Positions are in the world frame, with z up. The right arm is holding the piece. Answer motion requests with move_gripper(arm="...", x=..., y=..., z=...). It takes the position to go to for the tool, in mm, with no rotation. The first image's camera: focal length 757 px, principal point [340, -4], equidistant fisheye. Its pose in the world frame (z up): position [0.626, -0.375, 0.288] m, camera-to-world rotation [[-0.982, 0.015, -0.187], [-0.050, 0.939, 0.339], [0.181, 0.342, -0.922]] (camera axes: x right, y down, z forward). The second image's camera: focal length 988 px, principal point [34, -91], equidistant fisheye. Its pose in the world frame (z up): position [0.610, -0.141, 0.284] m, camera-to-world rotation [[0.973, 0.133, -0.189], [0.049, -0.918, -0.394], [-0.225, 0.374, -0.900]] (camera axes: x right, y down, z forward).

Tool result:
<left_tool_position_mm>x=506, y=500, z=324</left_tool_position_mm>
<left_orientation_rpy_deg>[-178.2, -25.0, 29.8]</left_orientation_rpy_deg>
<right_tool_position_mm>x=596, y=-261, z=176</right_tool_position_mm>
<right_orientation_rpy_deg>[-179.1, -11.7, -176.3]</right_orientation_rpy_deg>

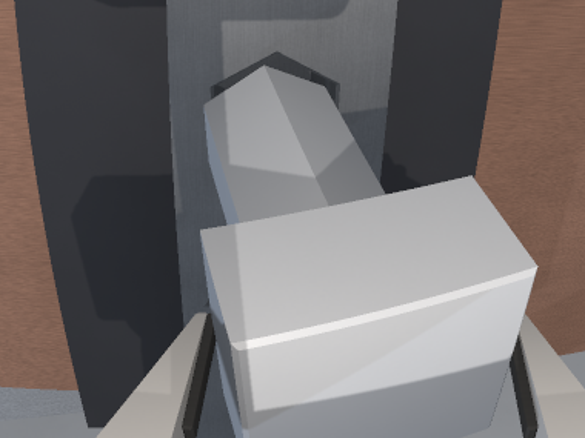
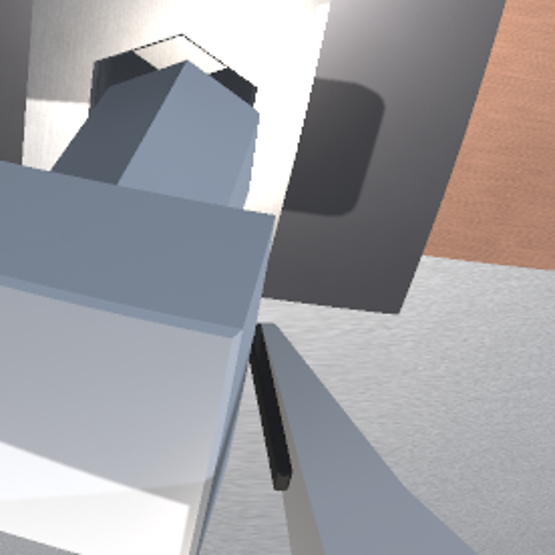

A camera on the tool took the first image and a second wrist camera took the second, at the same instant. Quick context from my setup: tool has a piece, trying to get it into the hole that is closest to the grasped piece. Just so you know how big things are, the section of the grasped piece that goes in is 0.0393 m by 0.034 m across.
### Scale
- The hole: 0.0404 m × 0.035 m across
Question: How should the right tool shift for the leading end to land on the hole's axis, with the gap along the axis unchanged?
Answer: move_gripper(arm="right", x=593, y=-259, z=176)
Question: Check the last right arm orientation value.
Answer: [-179.1, -11.7, -176.3]
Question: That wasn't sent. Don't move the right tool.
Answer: move_gripper(arm="right", x=596, y=-261, z=176)
